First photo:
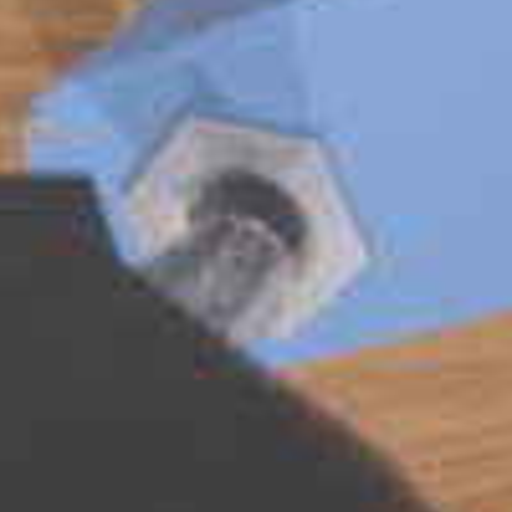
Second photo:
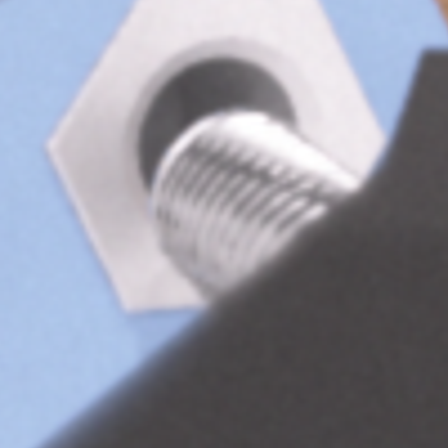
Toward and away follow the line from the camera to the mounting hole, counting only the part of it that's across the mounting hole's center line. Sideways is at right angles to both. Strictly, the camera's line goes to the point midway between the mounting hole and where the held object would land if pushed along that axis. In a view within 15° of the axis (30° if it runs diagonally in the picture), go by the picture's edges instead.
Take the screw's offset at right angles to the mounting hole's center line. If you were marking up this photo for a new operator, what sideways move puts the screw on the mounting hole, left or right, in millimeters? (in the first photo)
Left, 2.3 mm
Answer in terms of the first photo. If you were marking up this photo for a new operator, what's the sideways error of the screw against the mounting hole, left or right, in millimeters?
Right, 2.3 mm
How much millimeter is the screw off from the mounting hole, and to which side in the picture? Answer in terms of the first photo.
2.3 mm to the right
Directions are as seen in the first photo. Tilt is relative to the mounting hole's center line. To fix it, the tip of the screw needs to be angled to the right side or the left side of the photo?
It needs to be angled to the left side.
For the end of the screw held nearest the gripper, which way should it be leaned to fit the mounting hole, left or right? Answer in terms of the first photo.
right
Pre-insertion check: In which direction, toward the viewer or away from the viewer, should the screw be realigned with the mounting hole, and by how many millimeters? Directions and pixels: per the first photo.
Away from the viewer, 4.6 mm
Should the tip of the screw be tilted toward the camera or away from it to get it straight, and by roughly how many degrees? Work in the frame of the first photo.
Toward the camera, 9°
